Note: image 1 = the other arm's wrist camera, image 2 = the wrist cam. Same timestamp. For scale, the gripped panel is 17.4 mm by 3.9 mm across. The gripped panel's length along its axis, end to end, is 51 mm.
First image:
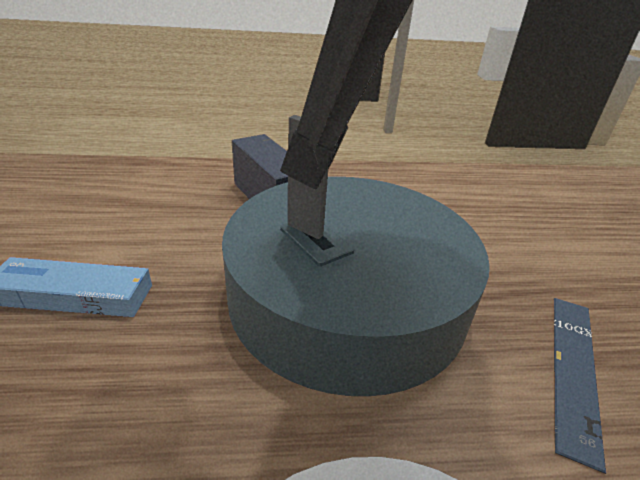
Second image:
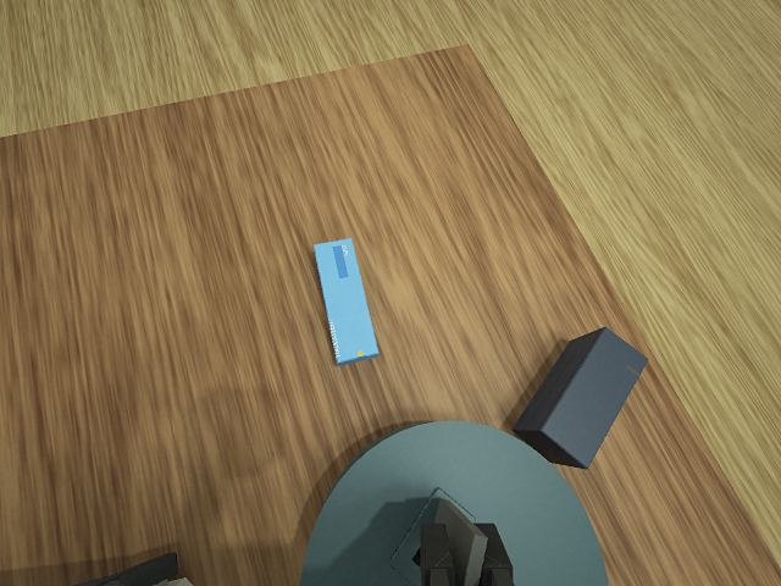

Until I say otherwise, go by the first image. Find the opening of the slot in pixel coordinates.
(316, 236)
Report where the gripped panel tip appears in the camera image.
(305, 230)
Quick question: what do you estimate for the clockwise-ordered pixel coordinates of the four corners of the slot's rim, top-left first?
(298, 227), (309, 223), (335, 245), (323, 250)
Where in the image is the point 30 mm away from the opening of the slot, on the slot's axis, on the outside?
(320, 175)
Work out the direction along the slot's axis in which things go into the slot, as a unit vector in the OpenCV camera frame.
[-0.06, 0.81, 0.58]
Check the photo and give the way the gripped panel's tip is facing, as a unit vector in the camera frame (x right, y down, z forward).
[-0.06, 0.79, 0.61]
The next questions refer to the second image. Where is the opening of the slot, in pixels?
(434, 541)
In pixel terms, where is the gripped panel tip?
(439, 523)
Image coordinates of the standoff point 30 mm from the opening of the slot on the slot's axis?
(452, 569)
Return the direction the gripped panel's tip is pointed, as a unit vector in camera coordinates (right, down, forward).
[-0.07, 0.32, 0.94]
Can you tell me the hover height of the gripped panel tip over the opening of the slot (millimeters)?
0.4
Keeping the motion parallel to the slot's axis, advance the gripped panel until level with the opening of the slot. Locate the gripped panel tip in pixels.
(439, 523)
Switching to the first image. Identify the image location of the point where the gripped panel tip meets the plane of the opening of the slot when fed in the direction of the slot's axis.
(305, 230)
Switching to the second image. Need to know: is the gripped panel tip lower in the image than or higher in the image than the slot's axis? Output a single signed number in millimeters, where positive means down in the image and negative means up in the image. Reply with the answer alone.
-6.0
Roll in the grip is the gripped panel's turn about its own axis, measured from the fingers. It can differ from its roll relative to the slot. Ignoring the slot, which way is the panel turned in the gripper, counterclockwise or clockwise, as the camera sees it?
It's turned clockwise in the gripper.
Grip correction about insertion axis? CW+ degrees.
-17°
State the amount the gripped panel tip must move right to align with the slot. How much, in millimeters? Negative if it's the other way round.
-2.2
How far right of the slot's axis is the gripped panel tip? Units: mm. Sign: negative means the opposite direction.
2.2
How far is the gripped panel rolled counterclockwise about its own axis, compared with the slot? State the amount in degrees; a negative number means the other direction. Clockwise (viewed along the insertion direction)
21
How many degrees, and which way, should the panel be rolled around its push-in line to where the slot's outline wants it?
21° clockwise.
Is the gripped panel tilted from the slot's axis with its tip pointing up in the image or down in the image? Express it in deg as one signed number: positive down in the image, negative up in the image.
0
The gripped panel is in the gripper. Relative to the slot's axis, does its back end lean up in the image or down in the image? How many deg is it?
0°
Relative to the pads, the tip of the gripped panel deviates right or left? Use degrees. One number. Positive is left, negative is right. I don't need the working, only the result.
5
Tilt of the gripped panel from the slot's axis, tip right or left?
Right
